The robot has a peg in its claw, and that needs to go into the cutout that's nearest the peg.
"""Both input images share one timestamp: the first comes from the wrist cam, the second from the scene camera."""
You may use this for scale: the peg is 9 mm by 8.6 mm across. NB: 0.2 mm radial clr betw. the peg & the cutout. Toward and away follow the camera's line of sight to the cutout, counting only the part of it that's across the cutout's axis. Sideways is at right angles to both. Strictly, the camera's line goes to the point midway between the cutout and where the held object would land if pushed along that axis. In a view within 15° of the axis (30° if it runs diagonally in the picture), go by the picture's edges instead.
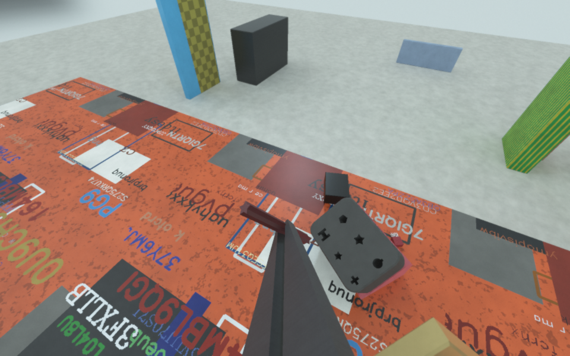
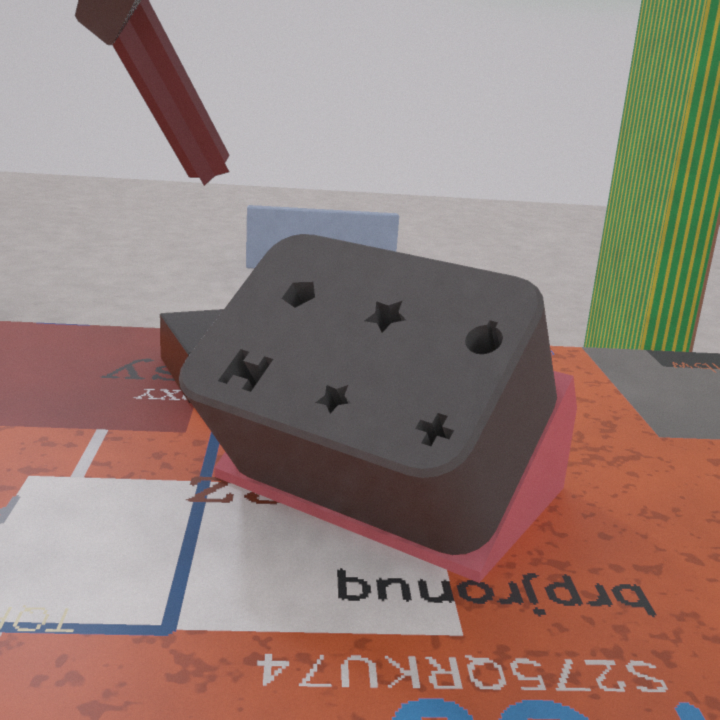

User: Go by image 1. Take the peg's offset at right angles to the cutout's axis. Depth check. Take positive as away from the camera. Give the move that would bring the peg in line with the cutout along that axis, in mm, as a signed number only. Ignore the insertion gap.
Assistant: -3.2
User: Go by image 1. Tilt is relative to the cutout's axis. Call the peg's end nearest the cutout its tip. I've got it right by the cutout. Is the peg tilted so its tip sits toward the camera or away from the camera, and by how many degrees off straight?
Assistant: Tip toward the camera, 3°
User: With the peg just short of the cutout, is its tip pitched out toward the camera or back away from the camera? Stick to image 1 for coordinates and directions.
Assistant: Out toward the camera
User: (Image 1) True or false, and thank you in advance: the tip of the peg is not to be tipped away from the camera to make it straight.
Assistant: False
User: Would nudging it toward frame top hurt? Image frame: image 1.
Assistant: Yes
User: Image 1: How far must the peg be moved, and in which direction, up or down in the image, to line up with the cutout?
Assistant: 2.7 mm down
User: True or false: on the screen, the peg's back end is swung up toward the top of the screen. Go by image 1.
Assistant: True
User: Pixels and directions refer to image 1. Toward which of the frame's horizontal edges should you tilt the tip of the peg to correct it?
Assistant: Toward the top edge
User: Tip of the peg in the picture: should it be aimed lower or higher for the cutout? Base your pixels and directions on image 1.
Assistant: higher
